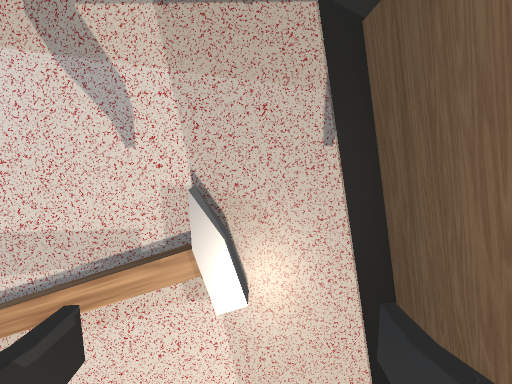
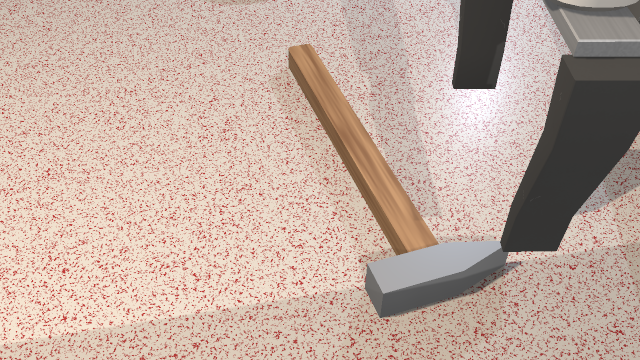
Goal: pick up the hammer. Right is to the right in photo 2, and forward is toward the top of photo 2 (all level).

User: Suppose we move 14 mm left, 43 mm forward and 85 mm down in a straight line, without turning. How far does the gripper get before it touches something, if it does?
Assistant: All the way
